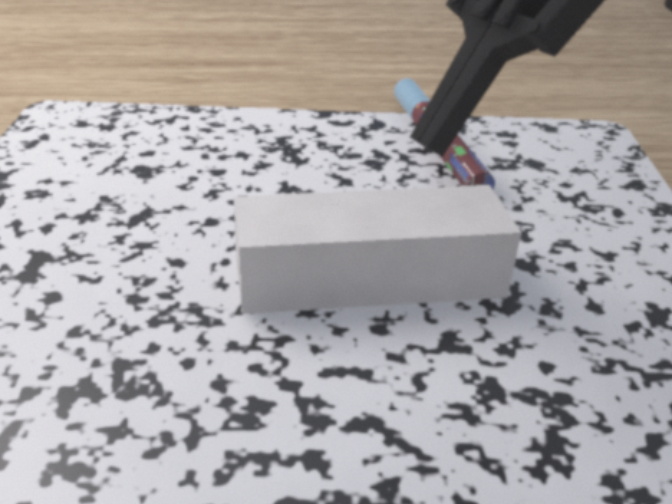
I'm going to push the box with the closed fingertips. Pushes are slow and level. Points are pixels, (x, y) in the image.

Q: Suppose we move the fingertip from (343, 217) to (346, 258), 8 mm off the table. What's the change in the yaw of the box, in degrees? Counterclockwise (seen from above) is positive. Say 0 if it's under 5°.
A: 19
